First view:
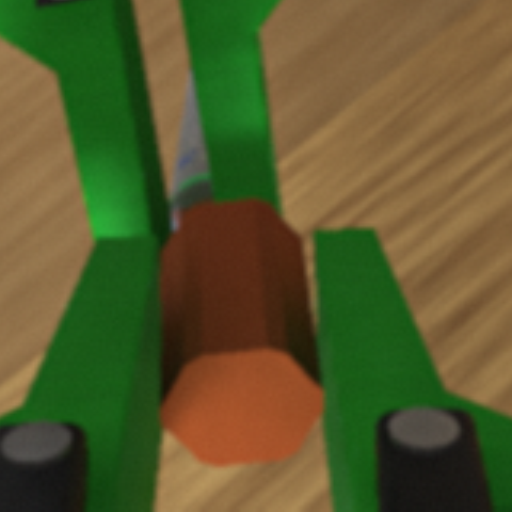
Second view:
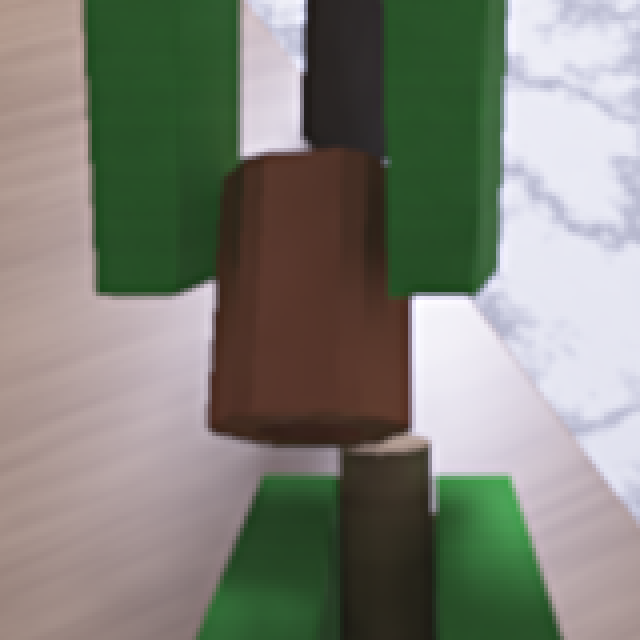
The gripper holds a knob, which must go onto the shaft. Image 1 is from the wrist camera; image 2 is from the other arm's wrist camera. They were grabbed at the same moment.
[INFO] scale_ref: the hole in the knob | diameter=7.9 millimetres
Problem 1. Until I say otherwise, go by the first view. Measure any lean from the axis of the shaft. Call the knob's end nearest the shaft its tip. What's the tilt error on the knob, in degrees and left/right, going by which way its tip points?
4° left

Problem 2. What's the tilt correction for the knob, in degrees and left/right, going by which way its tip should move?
4° right

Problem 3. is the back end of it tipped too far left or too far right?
right

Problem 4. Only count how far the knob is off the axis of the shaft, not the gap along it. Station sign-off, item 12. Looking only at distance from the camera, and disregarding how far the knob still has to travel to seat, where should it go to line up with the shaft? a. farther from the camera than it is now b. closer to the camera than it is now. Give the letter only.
a

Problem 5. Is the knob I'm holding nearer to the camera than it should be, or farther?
It's nearer than it should be.

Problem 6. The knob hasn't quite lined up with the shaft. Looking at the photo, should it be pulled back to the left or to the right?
It should be pulled back to the left.

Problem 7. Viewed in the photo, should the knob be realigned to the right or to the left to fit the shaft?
Left

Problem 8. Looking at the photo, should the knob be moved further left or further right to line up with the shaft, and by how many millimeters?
Further left, 2.9 mm

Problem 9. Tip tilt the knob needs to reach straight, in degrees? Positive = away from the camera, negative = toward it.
+21°

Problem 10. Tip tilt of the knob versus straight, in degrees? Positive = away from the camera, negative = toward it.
-21°

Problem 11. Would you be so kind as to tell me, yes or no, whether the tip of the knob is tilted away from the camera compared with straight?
No
